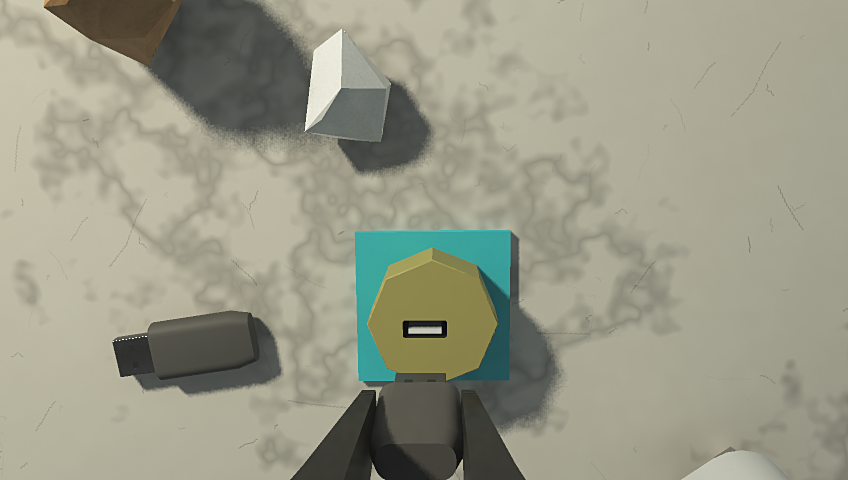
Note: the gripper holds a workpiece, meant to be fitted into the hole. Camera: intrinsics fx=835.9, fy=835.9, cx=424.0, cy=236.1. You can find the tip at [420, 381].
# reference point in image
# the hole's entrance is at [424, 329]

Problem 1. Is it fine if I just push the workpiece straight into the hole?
Yes. It's lined up and straight, so slide it straight in.
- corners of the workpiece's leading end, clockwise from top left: [395, 372], [446, 372], [446, 390], [395, 390]
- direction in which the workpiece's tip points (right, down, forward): [0.02, -0.18, 0.98]
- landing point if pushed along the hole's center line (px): [424, 329]
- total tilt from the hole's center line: 0°
